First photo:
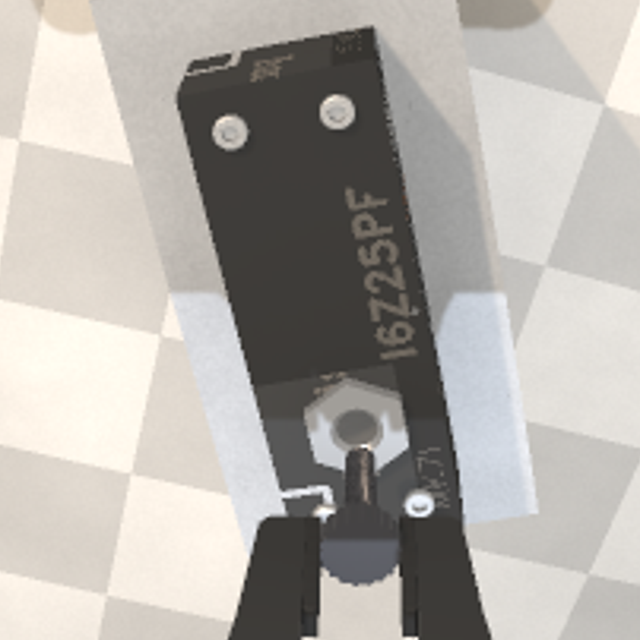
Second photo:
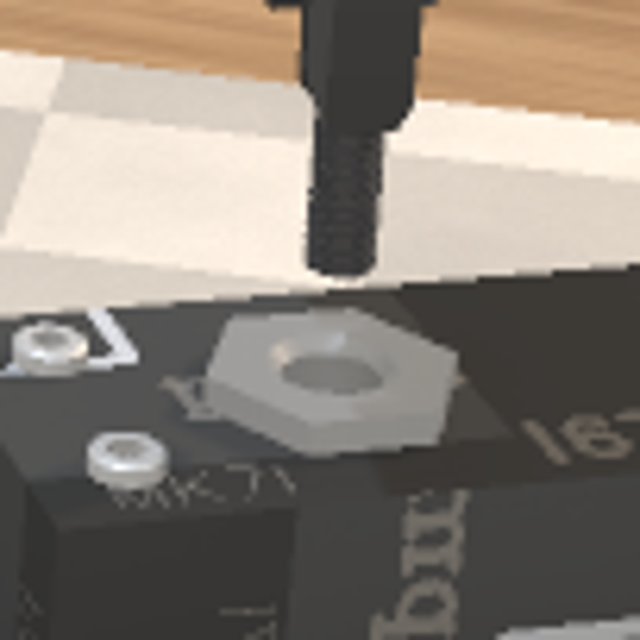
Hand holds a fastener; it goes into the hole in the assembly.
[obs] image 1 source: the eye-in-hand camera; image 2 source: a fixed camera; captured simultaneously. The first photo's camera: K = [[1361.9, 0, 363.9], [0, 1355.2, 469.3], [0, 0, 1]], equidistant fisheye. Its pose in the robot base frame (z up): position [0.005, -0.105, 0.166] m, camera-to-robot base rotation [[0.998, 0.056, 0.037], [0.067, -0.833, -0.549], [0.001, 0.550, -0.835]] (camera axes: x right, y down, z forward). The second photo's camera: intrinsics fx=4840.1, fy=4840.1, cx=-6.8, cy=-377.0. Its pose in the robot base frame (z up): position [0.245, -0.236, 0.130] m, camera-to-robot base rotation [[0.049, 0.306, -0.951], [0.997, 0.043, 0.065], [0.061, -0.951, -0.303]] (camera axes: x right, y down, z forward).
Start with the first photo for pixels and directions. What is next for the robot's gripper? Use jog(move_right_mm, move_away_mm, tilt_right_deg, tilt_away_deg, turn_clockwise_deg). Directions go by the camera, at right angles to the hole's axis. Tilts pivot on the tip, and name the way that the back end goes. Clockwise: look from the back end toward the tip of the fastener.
jog(-0.5, -0.3, 0, -1, 0)

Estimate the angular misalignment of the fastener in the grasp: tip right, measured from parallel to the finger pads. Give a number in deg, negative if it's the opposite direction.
0
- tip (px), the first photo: (360,459)
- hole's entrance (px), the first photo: (357,431)
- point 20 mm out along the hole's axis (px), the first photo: (356,520)
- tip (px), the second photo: (338,263)
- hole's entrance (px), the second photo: (332,364)
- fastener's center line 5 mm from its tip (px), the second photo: (345,177)
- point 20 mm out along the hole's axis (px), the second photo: (363,20)
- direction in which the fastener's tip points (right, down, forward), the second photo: [-0.05, 0.95, 0.30]
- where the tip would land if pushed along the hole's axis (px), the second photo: (329,368)
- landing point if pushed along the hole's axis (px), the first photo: (360,433)
